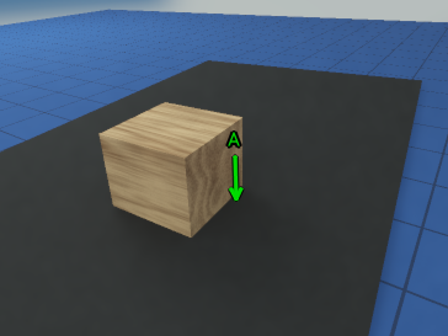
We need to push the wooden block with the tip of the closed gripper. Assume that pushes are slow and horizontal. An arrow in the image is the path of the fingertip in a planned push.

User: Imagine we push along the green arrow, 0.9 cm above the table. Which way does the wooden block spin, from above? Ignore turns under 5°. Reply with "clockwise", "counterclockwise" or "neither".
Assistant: clockwise
